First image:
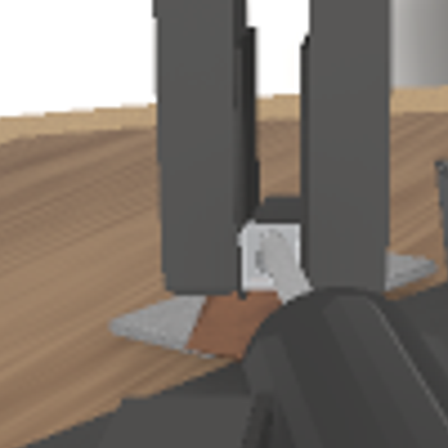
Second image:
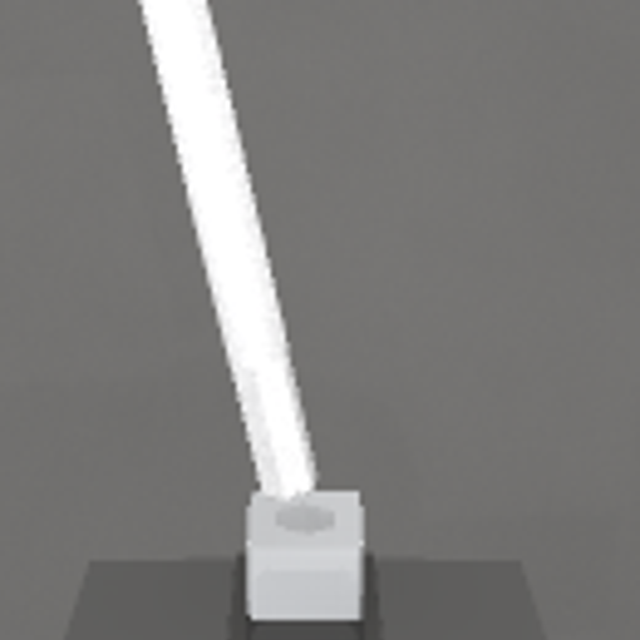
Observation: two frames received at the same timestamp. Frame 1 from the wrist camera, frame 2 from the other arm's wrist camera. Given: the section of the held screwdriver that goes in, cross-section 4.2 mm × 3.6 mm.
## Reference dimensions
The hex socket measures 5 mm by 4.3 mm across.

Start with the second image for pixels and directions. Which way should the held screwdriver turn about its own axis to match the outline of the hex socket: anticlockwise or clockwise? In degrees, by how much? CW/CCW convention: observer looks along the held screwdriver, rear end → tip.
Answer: Unclear from this view: probably between 24 degrees clockwise and 14 degrees anticlockwise. A closer look or another angle would help.
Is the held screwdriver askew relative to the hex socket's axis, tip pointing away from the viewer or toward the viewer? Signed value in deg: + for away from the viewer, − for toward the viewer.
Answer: -5
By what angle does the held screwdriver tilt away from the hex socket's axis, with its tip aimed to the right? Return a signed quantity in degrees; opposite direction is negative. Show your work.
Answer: Tip at (291, 489)
30 mm back along its center line: (191, 76)
If it were straight, that would be at (289, 70)
The difference has a component of 99.0 px to the left
At about 15.37 px/mm, that's 99.0 / 15.37 = 6.4 mm
Its rear end leans asin(6.4 / 30) = 12° that way, so its tip points to the right
Final answer: 12
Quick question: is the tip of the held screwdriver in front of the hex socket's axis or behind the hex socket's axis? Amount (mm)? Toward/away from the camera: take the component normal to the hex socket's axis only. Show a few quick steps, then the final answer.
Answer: The second image: tip at (291, 489), hex socket at (305, 518)
The first image: tip at (272, 243), hex socket at (268, 259)
Let g be the gap along the axis, d the offset away from the second image's camera, and s the offset to the right in the second image
s ≈ -1.0 mm
In the second image it looks 2.1 mm out along the axis: 0.89 g + 0.46 d = 2.1
In the first image it looks -2.3 mm out along the axis: 0.22 g + 0.86 d + 0.46 s = -2.3
Solving: g = 4.0 mm, d = -3.2 mm
Final answer: 3.2 mm in front
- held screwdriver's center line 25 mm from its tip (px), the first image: (295, 292)
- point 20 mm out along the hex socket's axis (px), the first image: (253, 287)
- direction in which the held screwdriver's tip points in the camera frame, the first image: [-0.20, -0.41, 0.89]
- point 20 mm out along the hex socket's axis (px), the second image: (305, 260)
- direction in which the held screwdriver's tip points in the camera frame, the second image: [0.22, 0.88, 0.43]
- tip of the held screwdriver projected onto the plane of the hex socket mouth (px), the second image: (291, 538)
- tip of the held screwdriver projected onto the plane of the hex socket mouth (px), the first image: (275, 238)
